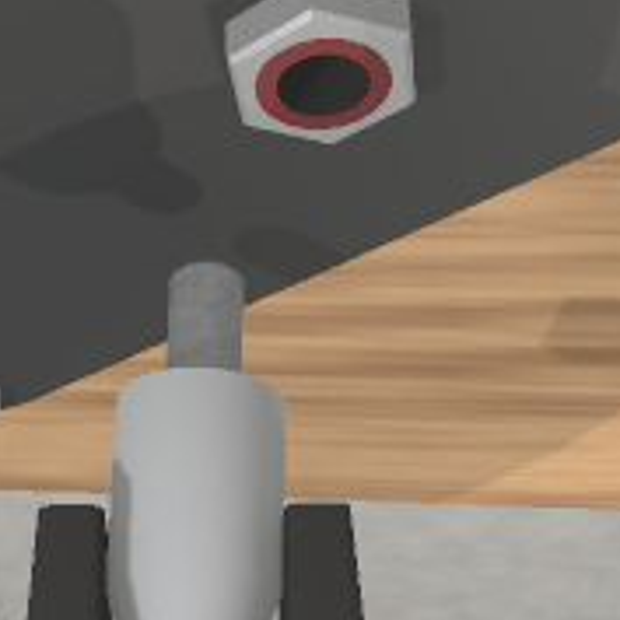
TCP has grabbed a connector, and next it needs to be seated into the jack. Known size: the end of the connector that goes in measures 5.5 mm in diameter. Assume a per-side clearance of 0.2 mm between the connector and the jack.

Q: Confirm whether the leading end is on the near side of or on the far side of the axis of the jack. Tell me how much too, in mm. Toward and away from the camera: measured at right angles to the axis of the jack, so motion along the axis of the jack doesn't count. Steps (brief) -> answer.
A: Leading end at (207, 273), jack at (323, 85)
Gap along the axis ≈ 1.8 mm
Pushed straight in, it lands at (207, 252)
Its miss has a component of 160.4 px to the far side
Scale that way ≈ 8.74 px/mm
Offset = 160.4 / 8.74 = 18.4 mm
Answer: Far side, 18.4 mm

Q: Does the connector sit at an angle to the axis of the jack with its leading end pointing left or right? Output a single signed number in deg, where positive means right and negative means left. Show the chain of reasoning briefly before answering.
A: Leading end at (207, 273)
20 mm back along its center line: (196, 523)
If it were straight, that would be at (210, 523)
The difference has a component of 14.3 px left
At about 14.05 px/mm, that's 14.3 / 14.05 = 1.0 mm
Its tail end leans asin(1.0 / 20) = 3° that way, so its leading end points right
Answer: 3

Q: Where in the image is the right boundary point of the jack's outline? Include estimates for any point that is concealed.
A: (370, 83)

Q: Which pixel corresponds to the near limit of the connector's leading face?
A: (206, 259)

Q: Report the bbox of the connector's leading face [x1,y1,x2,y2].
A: [182, 259, 233, 286]

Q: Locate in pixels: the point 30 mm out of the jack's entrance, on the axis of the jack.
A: (339, 533)

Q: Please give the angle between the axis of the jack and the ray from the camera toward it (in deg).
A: 52°
